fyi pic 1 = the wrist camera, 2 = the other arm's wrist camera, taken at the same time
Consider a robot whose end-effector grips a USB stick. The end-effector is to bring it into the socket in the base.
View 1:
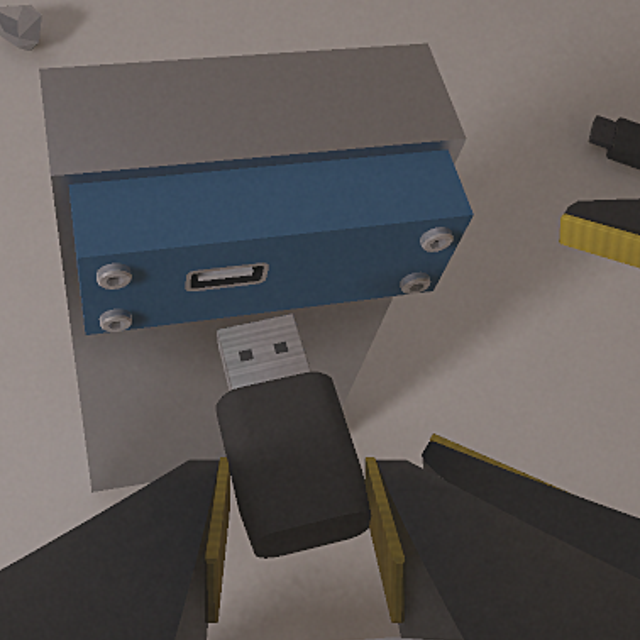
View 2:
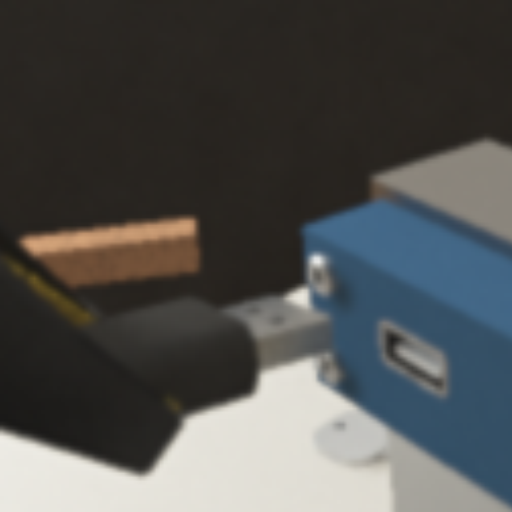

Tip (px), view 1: [255, 328]
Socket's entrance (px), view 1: [226, 277]
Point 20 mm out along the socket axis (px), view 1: [249, 381]
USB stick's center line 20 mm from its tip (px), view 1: [287, 444]
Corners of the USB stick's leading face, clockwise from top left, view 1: [216, 328], [293, 312], [293, 329], [218, 345]
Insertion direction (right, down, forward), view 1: [-0.21, -0.84, 0.50]
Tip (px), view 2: [305, 322]
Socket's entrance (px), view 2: [413, 357]
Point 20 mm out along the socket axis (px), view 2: [290, 412]
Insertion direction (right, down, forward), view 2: [0.71, -0.34, 0.62]
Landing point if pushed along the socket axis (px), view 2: [410, 280]
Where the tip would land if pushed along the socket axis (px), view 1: [235, 238]

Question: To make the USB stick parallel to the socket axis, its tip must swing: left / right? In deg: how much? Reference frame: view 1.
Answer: 2° right

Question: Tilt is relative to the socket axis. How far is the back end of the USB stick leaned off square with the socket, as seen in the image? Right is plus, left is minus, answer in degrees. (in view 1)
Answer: 2°

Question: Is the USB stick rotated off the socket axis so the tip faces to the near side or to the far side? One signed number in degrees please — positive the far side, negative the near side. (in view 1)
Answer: 7

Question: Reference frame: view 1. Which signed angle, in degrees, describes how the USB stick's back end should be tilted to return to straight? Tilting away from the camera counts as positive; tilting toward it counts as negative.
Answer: +7°

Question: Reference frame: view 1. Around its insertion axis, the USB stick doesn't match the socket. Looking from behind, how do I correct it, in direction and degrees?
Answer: Clockwise by 7°

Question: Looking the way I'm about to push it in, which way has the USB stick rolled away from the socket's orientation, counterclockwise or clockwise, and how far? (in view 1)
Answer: Counterclockwise, 7°.

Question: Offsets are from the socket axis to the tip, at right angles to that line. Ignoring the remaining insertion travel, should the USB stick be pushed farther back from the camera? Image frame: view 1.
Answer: Yes.

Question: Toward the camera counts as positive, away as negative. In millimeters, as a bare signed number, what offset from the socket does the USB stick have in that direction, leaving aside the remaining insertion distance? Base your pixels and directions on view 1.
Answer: 12

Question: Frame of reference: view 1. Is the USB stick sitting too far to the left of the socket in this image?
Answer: No

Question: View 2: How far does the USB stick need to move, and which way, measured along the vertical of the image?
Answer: 10 mm toward the bottom

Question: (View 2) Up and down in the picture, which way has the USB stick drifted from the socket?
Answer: Up

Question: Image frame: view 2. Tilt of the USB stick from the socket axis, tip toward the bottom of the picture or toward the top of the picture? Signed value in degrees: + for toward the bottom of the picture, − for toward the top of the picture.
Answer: 5

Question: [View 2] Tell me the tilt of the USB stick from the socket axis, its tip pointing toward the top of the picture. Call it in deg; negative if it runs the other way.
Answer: -5
